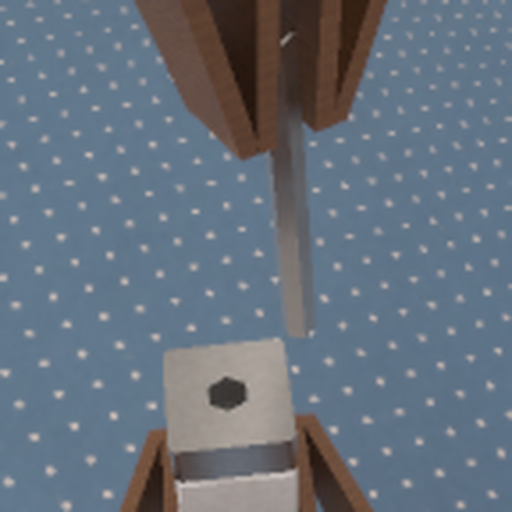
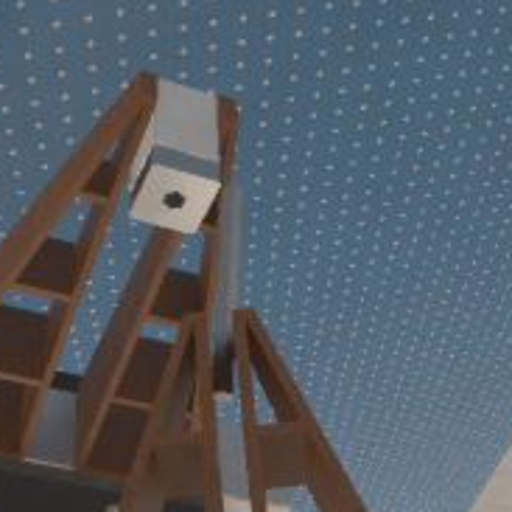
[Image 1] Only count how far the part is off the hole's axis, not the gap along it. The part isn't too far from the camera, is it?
Yes, it is.
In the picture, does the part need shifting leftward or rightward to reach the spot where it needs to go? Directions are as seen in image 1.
It needs shifting leftward.
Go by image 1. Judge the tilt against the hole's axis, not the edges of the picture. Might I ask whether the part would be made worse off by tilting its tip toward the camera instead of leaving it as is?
No
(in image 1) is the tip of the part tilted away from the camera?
yes
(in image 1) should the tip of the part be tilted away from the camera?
no
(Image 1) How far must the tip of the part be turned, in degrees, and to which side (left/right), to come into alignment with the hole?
2 degrees, left
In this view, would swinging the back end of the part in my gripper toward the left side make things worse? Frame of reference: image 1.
Yes
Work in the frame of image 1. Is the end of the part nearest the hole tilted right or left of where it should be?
right
